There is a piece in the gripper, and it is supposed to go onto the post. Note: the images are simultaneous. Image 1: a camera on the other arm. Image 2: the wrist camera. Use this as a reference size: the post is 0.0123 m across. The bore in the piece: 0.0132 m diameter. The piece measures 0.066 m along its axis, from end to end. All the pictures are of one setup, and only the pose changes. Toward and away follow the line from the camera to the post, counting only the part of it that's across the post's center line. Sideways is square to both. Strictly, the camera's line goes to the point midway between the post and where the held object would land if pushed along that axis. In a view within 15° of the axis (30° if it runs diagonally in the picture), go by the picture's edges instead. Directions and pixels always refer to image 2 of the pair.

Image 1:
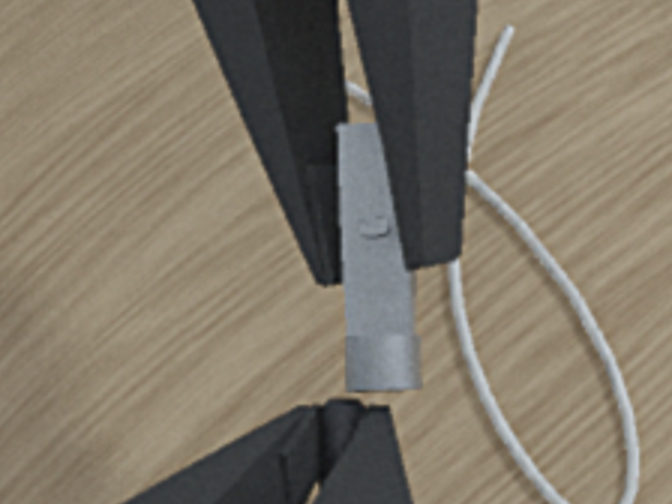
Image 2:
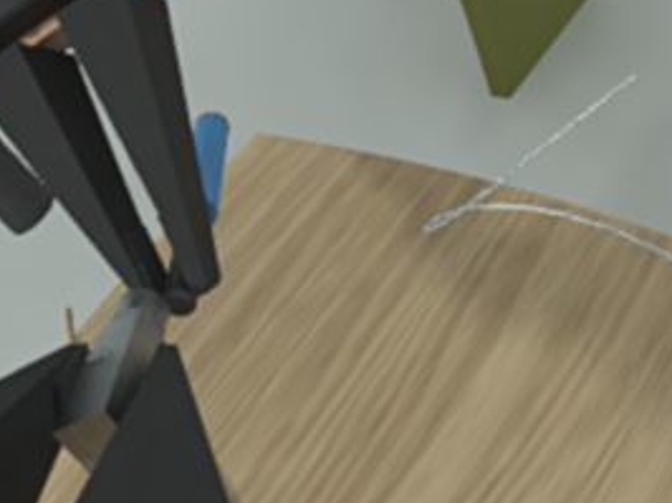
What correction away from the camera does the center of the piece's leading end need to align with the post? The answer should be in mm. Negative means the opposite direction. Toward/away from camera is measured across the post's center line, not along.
-3.8

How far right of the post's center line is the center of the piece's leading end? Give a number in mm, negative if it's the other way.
-11.7
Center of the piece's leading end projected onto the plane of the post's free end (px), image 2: [143, 308]
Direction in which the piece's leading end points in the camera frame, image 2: [0.04, -0.63, 0.78]

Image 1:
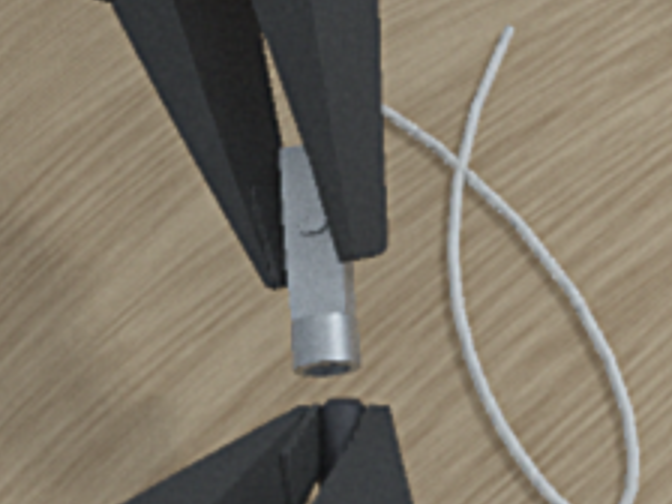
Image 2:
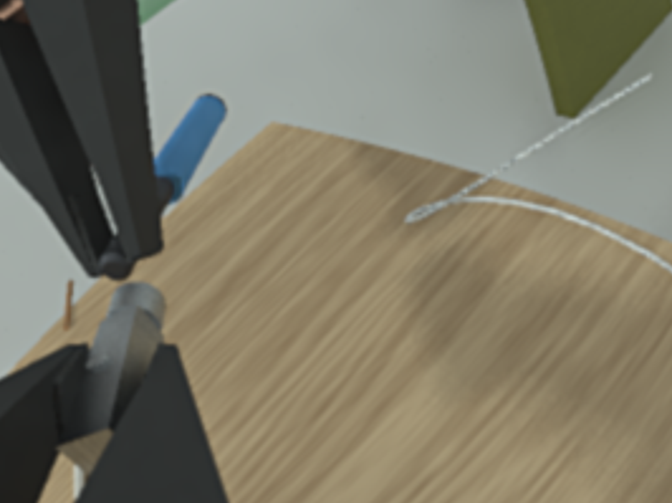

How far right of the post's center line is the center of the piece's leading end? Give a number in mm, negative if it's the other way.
13.0
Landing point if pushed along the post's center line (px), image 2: [146, 287]
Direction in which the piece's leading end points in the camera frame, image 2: [0.02, -0.72, 0.70]

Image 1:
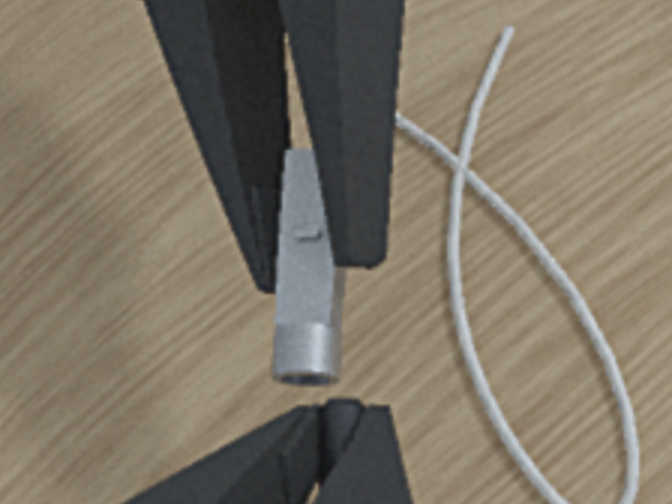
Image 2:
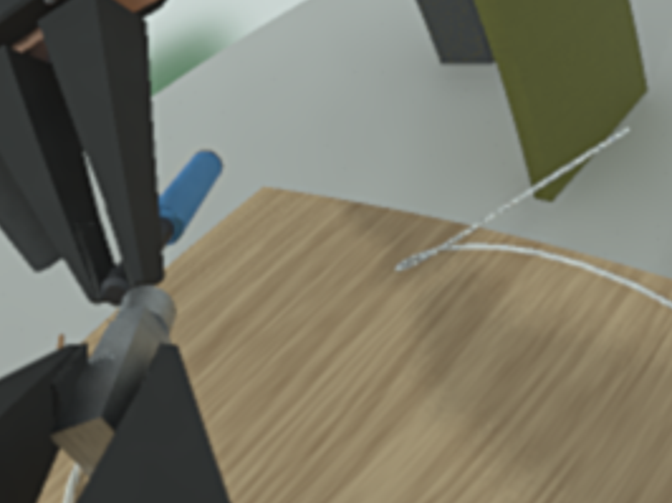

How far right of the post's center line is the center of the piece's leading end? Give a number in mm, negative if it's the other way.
12.6
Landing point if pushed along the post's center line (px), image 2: [154, 300]
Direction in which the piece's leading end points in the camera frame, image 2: [0.09, -0.66, 0.75]

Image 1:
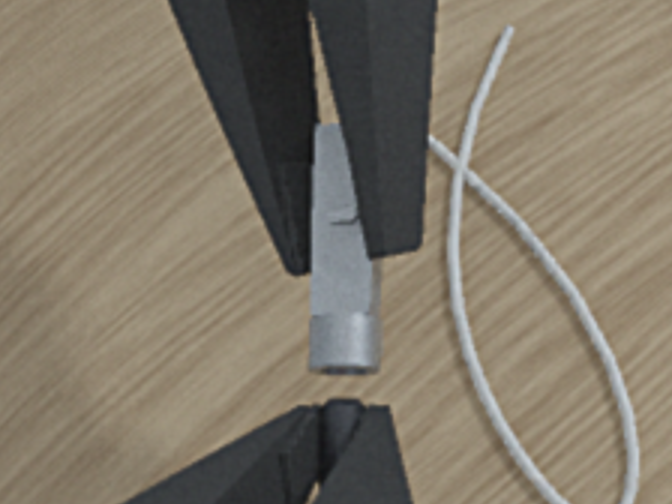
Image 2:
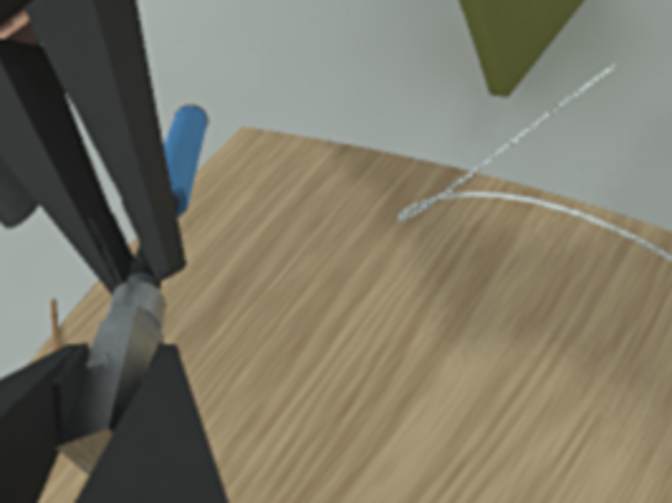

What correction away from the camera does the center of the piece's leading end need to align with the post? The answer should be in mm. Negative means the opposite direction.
0.1

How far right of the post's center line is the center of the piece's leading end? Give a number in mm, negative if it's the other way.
-0.1
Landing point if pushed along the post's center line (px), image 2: [142, 290]
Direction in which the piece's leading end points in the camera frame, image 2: [0.02, -0.72, 0.70]

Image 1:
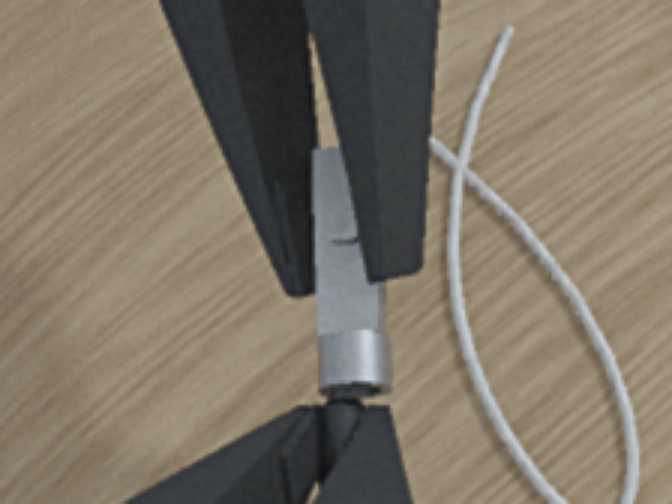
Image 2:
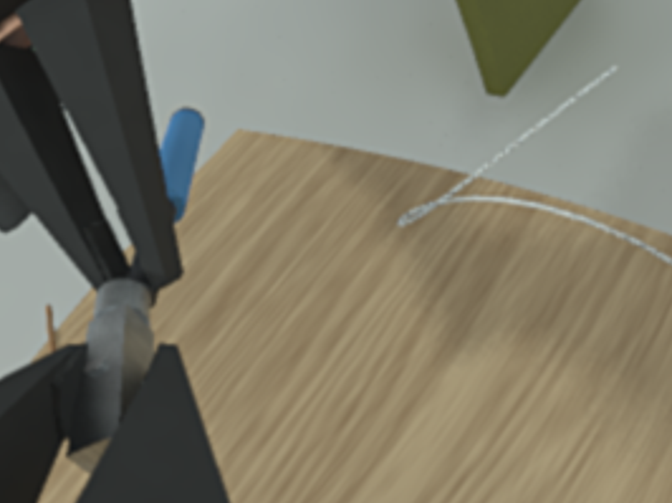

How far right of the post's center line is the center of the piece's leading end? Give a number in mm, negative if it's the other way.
-5.1
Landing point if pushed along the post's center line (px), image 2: [123, 298]
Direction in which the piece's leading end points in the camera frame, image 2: [-0.10, -0.75, 0.65]
